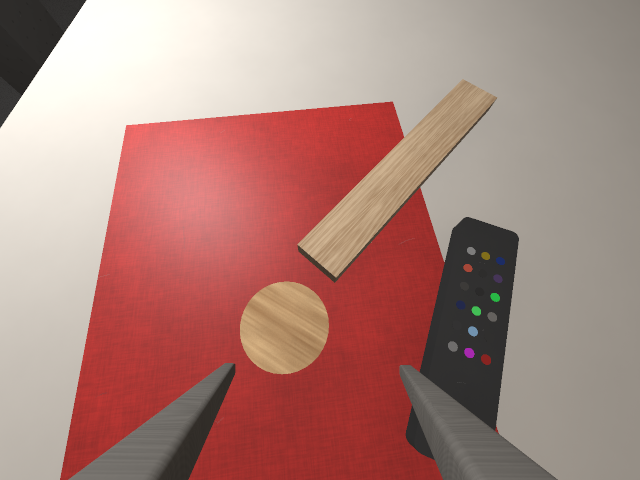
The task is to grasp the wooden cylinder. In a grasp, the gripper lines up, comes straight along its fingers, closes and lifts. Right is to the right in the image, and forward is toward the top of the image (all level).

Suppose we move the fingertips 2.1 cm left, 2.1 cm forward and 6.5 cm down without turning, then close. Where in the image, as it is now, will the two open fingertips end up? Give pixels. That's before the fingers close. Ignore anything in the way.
[233, 333] and [343, 334]

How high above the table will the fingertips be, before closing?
2.0 cm

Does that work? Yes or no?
Yes

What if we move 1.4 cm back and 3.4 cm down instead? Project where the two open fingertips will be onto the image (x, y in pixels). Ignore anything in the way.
[248, 391] and [386, 393]

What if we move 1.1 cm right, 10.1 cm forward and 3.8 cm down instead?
[279, 219] and [386, 221]

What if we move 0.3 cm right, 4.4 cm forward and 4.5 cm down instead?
[264, 296] and [379, 298]
